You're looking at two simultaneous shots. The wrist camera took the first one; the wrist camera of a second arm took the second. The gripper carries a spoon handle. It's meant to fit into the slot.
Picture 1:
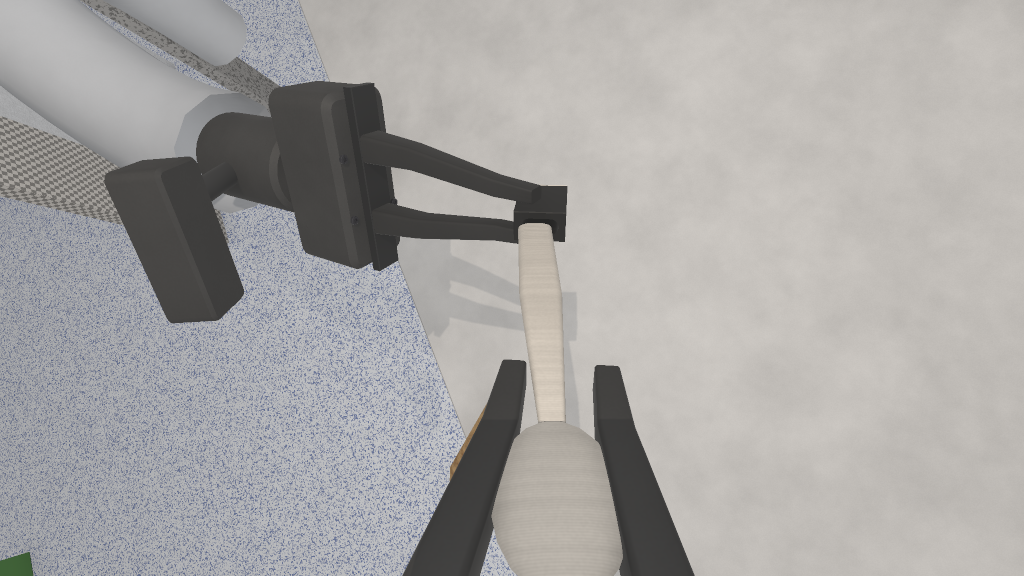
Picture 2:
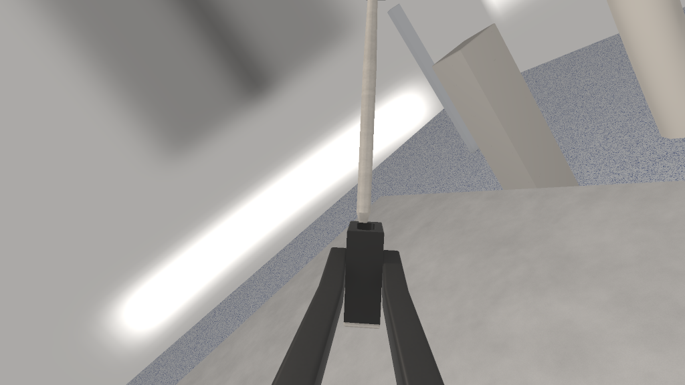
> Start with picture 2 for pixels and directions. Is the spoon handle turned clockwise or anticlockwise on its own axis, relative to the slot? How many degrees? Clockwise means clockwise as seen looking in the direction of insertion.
0°

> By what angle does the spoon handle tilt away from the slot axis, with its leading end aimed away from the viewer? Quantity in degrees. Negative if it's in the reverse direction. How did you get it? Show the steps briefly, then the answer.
If it were straight, the spoon handle would be seen about 80° from end-on
It's seen about 86° from end-on
Its back end leans 86 - 80 = 6° away from the viewer, so its leading end points toward the viewer
Final answer: -6

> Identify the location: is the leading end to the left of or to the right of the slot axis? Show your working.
Leading end at [363, 222], slot at [365, 226]
Gap along the axis ≈ 2.0 mm
Pushed straight in, it lands at [362, 226]
Its miss has a component of 2.8 px to the left
Scale that way ≈ 2.46 px/mm
Offset = 2.8 / 2.46 = 1.1 mm
Final answer: left

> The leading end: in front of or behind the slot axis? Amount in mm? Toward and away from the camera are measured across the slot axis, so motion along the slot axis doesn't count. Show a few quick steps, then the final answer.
Picture 2: leading end at [363, 222], slot at [365, 226]
Picture 1: leading end at [534, 226], slot at [539, 227]
Let g be the gap along the axis, d the offset away from picture 2's camera, and s the offset to the right in picture 2
s ≈ -1.1 mm
In picture 2 it looks 1.6 mm out along the axis: 0.98 g + 0.18 d = 1.6
In picture 1 it looks -2.2 mm across the axis (right is positive): 0.99 d + 0.14 s = -2.2
Solving: g = 2.0 mm, d = -2.1 mm
Final answer: 2.1 mm in front
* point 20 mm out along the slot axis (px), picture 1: [536, 246]
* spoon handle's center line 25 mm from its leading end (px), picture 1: [536, 251]
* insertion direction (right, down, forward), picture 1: [0.11, -0.50, 0.86]
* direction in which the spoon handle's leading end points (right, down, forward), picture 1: [0.00, -0.50, 0.87]
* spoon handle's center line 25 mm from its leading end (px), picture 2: [365, 160]
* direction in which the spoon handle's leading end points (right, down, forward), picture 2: [-0.04, 1.00, -0.02]
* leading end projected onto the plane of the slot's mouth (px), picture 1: [534, 224]

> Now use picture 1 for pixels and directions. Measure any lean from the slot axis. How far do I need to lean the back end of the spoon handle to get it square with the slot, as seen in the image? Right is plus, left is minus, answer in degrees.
-6°

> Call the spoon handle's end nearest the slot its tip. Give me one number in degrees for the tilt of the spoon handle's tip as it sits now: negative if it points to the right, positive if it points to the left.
+6°
